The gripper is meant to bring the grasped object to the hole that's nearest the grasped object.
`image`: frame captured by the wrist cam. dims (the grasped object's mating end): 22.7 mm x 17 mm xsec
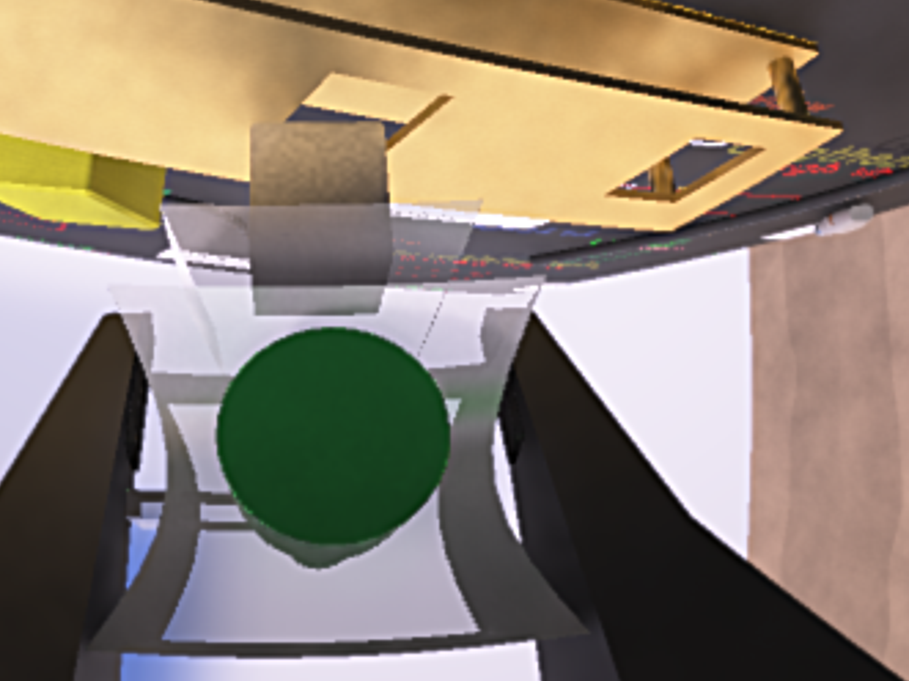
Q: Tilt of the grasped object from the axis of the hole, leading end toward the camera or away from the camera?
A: Away
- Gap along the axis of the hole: 5 mm
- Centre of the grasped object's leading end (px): [315, 160]

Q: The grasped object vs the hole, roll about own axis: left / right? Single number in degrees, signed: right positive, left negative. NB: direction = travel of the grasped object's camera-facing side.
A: -23

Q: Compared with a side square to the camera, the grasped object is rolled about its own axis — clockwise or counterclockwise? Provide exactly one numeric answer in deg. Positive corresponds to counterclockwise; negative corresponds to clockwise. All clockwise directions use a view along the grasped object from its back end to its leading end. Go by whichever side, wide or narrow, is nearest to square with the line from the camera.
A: -2
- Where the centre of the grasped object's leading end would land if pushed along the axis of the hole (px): [314, 126]
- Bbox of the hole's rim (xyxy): [260, 72, 454, 164]
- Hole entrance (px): [353, 123]
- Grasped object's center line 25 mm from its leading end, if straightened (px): [319, 337]

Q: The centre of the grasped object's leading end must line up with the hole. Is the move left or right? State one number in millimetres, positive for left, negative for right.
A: -5

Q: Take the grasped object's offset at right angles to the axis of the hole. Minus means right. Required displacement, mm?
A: -5 mm
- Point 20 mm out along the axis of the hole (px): [359, 259]

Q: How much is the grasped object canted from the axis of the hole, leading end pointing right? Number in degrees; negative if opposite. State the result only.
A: 0

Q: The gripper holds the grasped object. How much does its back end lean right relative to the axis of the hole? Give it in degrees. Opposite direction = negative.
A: 0

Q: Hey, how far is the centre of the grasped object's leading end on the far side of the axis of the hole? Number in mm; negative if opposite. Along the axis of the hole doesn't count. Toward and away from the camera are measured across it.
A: 1
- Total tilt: 3°
